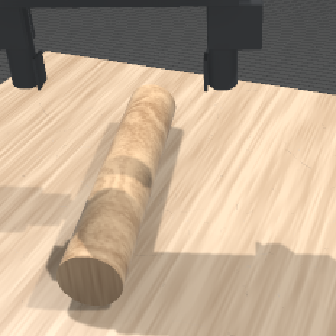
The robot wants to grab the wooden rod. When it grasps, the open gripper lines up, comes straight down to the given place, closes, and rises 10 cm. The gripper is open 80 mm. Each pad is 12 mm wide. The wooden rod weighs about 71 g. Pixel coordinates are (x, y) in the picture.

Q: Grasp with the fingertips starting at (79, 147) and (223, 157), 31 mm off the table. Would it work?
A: No
